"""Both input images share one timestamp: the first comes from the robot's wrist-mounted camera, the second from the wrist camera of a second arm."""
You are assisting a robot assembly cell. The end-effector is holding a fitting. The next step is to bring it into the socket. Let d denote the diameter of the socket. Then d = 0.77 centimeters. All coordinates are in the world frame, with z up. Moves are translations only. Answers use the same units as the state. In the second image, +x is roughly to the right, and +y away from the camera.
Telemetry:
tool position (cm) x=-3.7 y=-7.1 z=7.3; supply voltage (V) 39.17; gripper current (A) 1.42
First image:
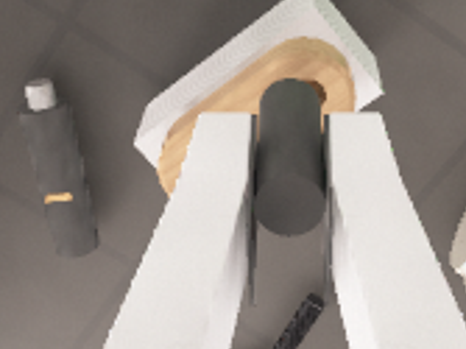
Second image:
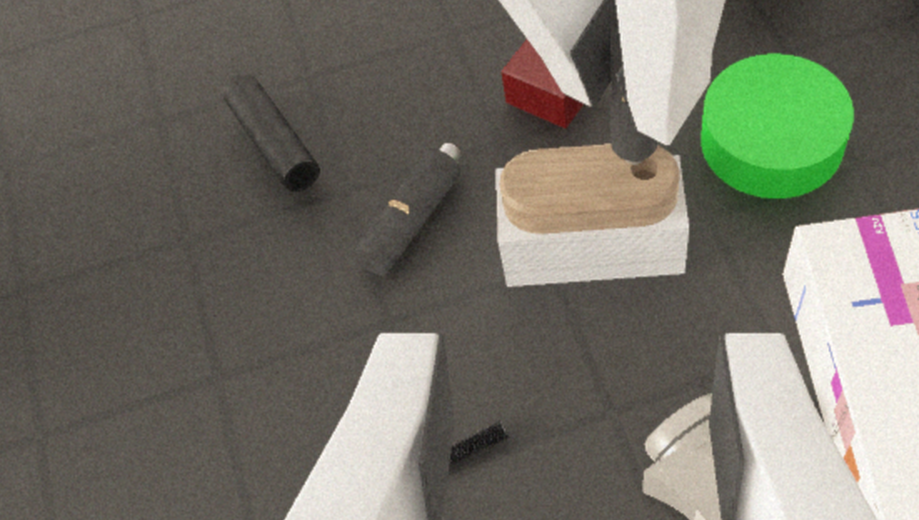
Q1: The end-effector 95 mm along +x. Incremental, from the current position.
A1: x=9.5 y=0.0 z=0.0
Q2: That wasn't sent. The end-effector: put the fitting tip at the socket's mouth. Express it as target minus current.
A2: x=0.3 y=-0.3 z=-0.2
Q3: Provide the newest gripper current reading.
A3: 1.42 A
